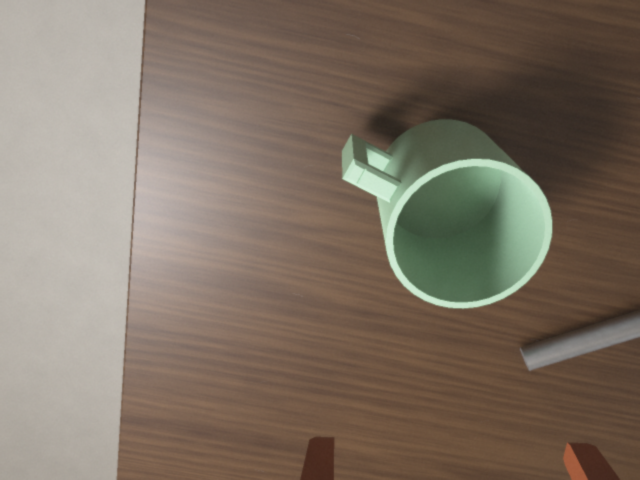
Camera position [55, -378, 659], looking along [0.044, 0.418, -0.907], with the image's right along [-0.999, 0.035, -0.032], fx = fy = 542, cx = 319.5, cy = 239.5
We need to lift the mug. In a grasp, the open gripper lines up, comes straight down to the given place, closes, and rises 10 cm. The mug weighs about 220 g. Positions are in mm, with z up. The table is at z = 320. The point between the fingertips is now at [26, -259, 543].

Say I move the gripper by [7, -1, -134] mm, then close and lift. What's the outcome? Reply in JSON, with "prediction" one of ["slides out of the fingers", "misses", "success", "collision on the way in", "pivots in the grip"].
{"prediction": "misses"}

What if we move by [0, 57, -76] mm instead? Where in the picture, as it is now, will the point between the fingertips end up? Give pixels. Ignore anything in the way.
[410, 414]

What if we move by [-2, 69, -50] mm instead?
[420, 478]

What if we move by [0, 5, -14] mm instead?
[439, 426]
